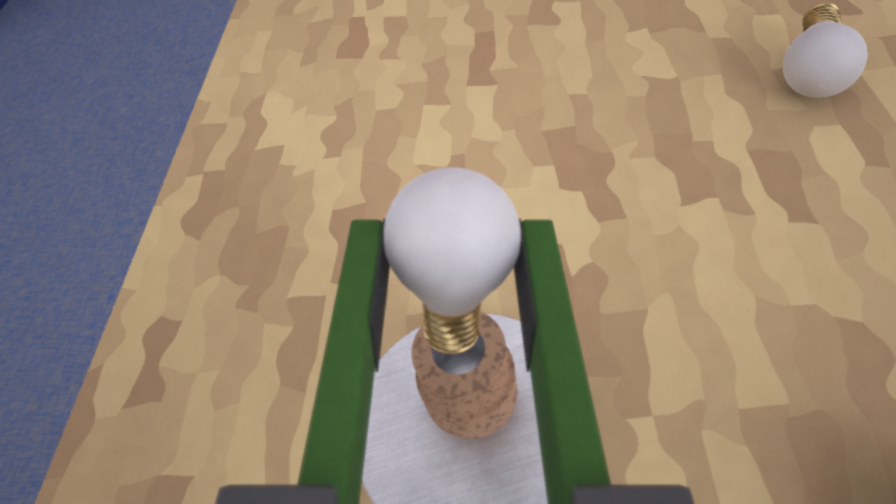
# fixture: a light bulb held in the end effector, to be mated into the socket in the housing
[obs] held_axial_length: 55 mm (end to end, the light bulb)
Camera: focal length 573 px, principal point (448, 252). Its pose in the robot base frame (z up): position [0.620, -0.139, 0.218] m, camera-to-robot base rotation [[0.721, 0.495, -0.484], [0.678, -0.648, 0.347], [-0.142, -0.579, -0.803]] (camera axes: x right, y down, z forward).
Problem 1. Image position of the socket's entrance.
(458, 348)
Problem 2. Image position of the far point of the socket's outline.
(451, 325)
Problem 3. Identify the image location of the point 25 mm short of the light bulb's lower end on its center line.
(451, 272)
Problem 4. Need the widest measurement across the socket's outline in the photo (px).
54
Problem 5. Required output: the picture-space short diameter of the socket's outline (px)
49
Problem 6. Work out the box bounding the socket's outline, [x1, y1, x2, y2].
[431, 324, 485, 374]
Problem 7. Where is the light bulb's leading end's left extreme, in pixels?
(426, 337)
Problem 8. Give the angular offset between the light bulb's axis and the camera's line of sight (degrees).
41
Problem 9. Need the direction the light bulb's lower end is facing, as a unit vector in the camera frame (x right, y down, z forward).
[0.00, 0.75, 0.66]
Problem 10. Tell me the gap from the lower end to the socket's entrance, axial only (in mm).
15.9
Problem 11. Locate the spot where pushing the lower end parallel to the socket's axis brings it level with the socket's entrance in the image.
(458, 356)
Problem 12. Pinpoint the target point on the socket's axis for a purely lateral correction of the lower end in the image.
(451, 325)
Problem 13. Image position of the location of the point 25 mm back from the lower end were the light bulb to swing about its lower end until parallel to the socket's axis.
(438, 289)
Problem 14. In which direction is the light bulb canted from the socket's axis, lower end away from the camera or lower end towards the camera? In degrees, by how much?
11° towards
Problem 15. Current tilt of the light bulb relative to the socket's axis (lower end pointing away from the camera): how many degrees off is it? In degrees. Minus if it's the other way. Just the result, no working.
-11
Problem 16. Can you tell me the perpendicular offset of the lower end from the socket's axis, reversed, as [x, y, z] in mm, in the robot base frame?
[-1.8, 1.9, 0.0]
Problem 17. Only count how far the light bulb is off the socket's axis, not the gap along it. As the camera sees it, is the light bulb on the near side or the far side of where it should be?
the near side
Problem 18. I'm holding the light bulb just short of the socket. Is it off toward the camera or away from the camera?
It's off toward the camera.
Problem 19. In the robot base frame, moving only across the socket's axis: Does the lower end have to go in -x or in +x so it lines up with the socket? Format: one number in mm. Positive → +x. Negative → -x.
-1.8
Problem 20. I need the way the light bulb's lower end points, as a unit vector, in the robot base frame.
[0.05, -0.26, -0.96]
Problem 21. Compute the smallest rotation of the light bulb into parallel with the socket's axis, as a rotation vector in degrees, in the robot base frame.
[15, 3, 0]
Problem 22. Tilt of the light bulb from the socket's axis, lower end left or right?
Left
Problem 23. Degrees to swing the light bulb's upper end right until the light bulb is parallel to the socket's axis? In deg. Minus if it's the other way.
-11
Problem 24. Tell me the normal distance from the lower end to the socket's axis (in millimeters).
2.6
